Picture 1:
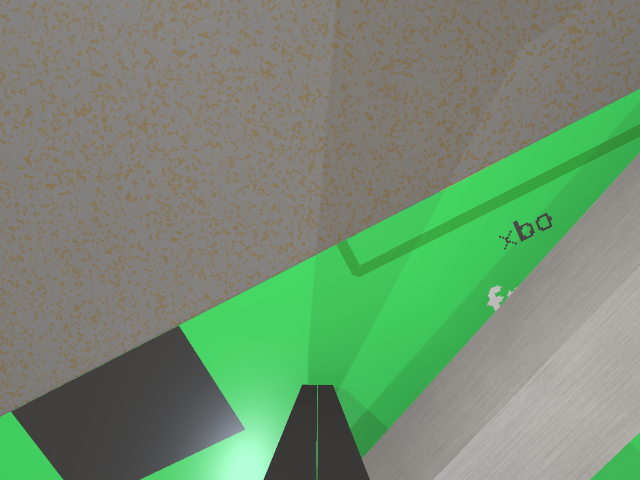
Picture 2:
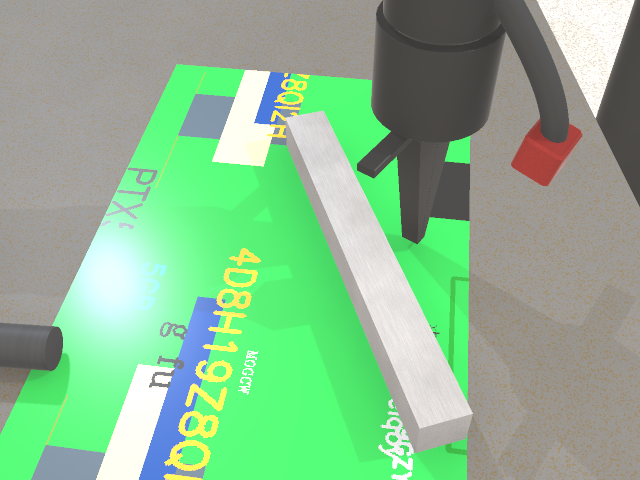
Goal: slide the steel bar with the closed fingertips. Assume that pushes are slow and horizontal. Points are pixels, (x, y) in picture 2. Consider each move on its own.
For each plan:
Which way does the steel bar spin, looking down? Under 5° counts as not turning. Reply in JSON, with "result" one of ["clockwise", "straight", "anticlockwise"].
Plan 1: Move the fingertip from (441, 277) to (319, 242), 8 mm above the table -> {"result": "straight"}
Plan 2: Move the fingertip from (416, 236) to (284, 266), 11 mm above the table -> {"result": "anticlockwise"}
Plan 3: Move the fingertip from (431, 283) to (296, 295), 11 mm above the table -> {"result": "clockwise"}
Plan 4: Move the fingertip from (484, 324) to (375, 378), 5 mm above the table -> {"result": "clockwise"}
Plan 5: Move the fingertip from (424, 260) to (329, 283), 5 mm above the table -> {"result": "clockwise"}
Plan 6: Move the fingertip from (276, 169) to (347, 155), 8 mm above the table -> {"result": "clockwise"}
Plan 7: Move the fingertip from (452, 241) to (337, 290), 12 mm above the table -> {"result": "clockwise"}
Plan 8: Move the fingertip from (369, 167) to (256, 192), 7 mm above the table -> {"result": "anticlockwise"}
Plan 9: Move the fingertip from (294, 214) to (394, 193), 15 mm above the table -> {"result": "clockwise"}
